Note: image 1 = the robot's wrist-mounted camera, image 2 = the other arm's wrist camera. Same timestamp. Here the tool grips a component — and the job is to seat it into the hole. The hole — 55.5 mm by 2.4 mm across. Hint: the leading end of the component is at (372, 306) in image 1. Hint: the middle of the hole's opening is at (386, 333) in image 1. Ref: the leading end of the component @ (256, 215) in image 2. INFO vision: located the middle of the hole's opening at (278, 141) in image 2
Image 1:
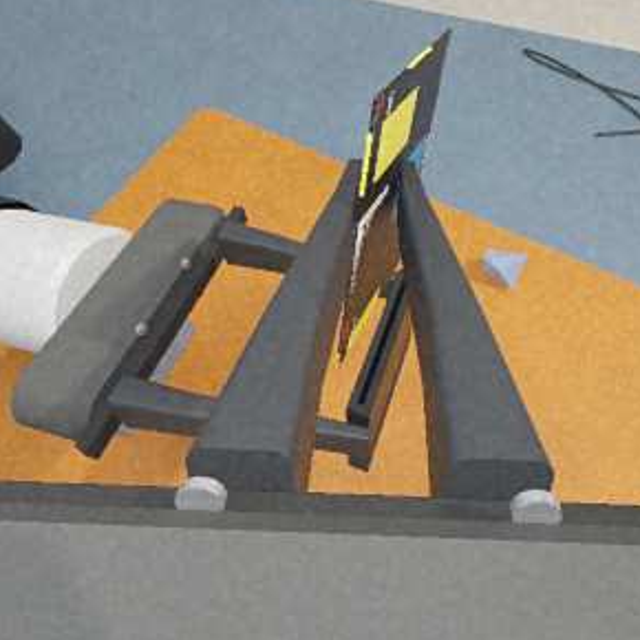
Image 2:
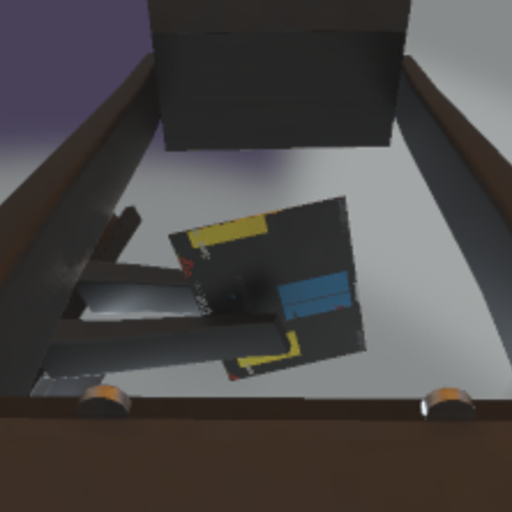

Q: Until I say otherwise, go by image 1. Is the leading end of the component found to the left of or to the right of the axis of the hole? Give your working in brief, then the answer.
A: Tip at (372, 306), hole at (386, 333)
Gap along the axis ≈ 24.8 mm
Pushed straight in, it lands at (371, 344)
Its miss has a component of 13.8 px to the left
Scale that way ≈ 2.74 px/mm
Offset = 13.8 / 2.74 = 5.0 mm
Answer: left
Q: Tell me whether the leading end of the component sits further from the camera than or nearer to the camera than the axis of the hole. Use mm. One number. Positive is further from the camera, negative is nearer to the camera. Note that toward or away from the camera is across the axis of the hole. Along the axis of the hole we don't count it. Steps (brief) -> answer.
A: Image 1: tip at (372, 306), hole at (386, 333)
Image 2: tip at (256, 215), hole at (278, 141)
Let g be the gap along the axis, d the offset away from image 1's camera, and s the offset to the right in image 1
s ≈ -5.0 mm
In image 1 it looks 8.1 mm out along the axis: 0.51 g + 0.86 d + 0.02 s = 8.1
In image 2 it looks 22.2 mm out along the axis: 0.81 g + 0.13 d - 0.58 s = 22.2
Solving: g = 24.6 mm, d = -5.1 mm
Answer: -5.1
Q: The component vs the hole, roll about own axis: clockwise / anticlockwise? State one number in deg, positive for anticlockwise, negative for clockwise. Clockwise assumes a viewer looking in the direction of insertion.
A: -5
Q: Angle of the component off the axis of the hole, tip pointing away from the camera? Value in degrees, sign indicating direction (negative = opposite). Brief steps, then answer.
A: If it were straight, the component would be seen about 33° from end-on
It's seen about 42° from end-on
Its tail end leans 42 - 33 = 9° further from the camera, so its tip points nearer to the camera
Answer: -9
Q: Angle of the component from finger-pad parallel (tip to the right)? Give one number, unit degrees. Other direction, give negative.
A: -6
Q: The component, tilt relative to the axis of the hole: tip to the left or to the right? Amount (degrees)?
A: left, 6°
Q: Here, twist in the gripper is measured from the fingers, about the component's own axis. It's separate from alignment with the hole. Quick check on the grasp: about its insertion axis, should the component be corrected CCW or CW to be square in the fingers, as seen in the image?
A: CCW
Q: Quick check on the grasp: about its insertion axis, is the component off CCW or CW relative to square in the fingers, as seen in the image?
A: CW
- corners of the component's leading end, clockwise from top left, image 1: (398, 259), (400, 260), (339, 366), (337, 365)
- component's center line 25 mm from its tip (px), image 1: (383, 250)
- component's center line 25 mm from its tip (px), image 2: (271, 267)
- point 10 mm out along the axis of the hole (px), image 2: (277, 168)
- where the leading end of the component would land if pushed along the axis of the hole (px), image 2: (256, 149)
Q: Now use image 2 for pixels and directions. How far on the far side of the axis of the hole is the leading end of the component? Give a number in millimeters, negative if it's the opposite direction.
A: -3.7
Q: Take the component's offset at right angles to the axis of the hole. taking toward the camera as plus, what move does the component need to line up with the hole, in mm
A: -3.7 mm
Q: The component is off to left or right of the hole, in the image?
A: Left
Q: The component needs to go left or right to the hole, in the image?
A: Right
